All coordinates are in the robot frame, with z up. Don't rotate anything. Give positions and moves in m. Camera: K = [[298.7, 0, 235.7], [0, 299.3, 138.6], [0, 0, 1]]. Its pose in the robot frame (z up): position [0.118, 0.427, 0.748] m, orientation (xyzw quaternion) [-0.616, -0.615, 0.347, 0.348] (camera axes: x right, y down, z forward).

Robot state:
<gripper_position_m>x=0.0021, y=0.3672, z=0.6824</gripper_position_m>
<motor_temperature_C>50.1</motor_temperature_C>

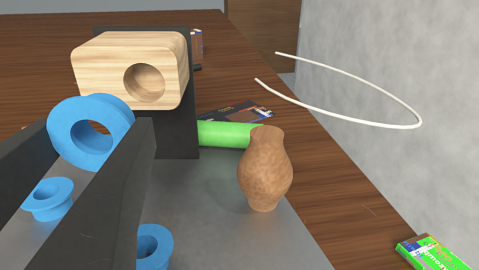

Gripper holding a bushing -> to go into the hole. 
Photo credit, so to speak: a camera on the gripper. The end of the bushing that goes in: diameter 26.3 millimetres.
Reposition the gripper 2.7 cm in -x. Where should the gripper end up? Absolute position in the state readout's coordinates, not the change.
x=-0.0249, y=0.3672, z=0.6824
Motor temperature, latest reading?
50.1 C
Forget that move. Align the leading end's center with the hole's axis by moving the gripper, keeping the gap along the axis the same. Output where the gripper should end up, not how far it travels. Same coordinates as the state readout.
x=0.0021, y=0.3669, z=0.6758
